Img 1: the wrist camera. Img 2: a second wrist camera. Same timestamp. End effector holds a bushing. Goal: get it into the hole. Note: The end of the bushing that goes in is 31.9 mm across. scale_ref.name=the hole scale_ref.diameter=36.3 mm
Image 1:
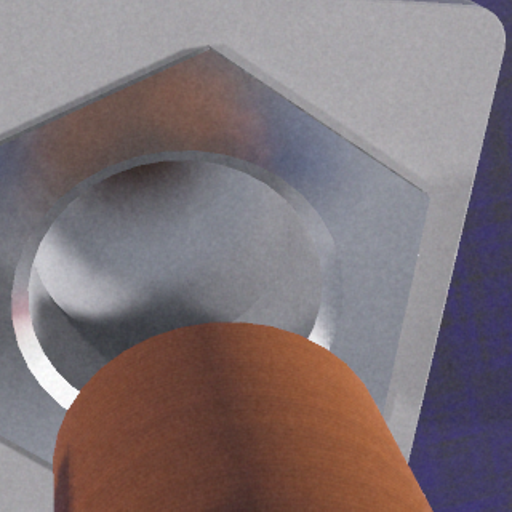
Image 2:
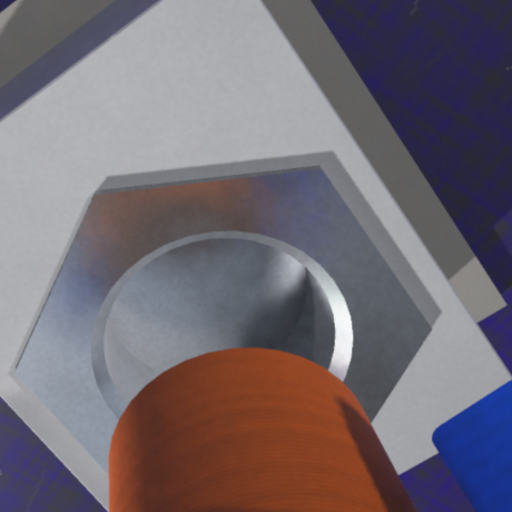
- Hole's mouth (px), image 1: [177, 304]
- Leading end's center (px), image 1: [218, 466]
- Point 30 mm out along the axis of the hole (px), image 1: [220, 473]
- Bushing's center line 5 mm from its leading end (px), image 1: [228, 503]
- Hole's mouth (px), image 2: [221, 351]
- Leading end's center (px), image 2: [240, 462]
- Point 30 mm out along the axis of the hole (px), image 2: [259, 490]
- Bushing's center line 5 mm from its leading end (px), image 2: [247, 492]
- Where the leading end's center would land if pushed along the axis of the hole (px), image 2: [210, 344]
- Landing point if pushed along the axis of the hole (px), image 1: [180, 319]
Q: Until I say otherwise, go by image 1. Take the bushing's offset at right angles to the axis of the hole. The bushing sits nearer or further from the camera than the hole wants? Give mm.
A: Further, 2.1 mm.
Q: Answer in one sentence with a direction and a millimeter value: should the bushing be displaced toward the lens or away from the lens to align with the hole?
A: It should be displaced 2.1 mm toward the lens.
